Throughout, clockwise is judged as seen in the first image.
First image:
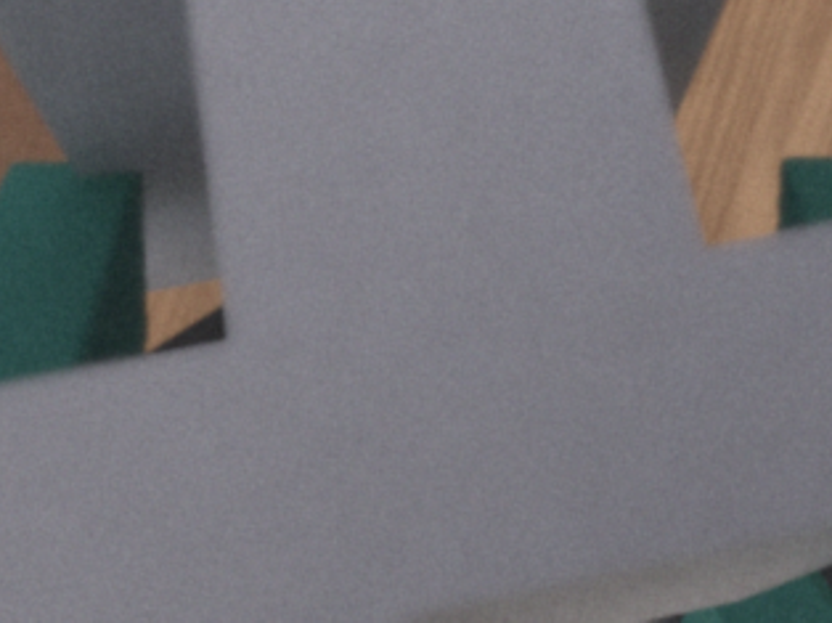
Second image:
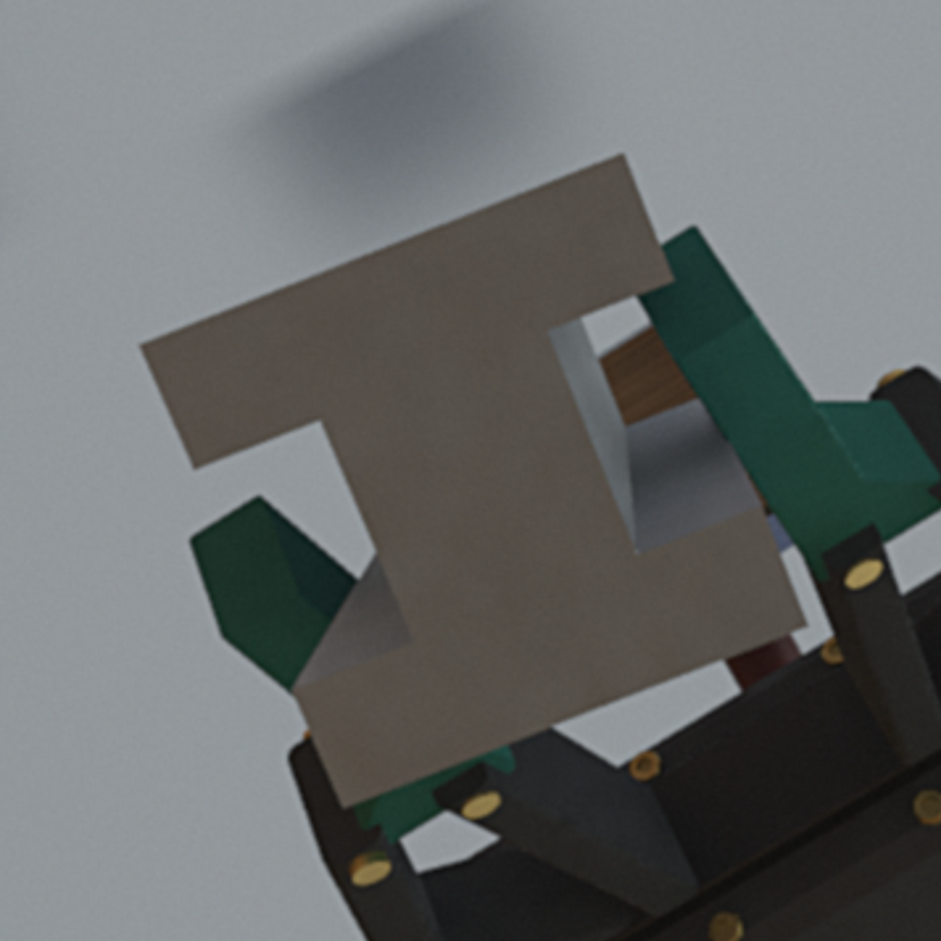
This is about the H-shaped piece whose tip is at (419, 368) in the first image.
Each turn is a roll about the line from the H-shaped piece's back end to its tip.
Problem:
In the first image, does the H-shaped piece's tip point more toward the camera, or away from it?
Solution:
away

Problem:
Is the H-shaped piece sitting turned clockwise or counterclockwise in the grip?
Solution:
counterclockwise
